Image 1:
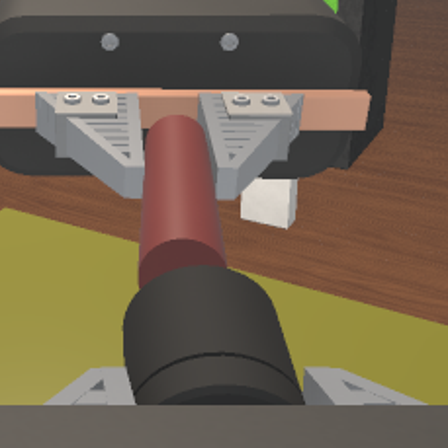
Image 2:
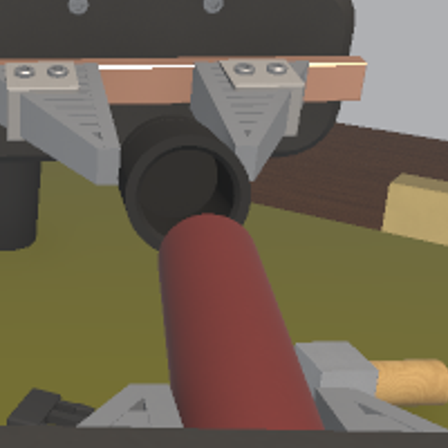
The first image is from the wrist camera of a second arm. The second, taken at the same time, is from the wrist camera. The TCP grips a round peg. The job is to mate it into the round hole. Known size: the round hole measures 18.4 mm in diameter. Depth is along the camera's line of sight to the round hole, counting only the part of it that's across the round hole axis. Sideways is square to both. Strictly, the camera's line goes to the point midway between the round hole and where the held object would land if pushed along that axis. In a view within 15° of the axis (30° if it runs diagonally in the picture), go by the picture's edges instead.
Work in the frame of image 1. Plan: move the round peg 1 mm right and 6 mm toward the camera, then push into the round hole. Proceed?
Not yet. Tilt the round peg's tail end 2.9° left and 6.5° toward the camera, pivoting on its tip. Then make that move, and guide it straight in.
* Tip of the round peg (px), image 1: (182, 279)
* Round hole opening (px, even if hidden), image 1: (199, 328)
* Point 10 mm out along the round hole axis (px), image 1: (193, 291)
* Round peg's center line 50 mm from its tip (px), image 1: (177, 180)
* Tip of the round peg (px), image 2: (207, 260)
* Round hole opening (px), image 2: (188, 197)
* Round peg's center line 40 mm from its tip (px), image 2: (236, 382)
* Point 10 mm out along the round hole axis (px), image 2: (196, 209)
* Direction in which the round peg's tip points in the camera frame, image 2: [0.08, -0.29, 0.95]
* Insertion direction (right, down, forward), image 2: [0.01, -0.19, 0.98]
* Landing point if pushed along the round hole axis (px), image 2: (188, 226)
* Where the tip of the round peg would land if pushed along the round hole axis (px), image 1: (195, 357)
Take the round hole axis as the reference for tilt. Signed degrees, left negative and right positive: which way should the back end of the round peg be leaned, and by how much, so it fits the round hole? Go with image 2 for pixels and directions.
+6.5°
